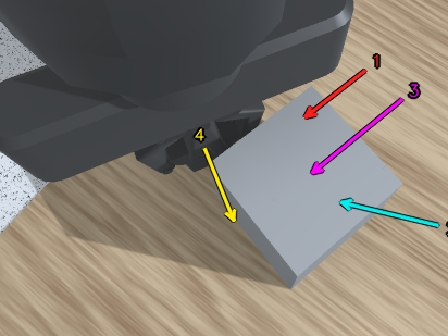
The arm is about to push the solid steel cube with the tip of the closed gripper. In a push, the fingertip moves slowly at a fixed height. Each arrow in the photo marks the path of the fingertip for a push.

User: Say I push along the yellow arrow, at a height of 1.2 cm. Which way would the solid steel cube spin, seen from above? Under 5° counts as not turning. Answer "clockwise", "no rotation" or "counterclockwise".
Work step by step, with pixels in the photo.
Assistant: The push goes from (204, 149) to (233, 219).
In the photo, it goes mostly down.
The center of mass is at (300, 191). Projected to the push's height, it's at (298, 199).
The push's line passes left of the center of mass.
Pushing down, left of the center of mass, turns it counterclockwise.
Answer: counterclockwise
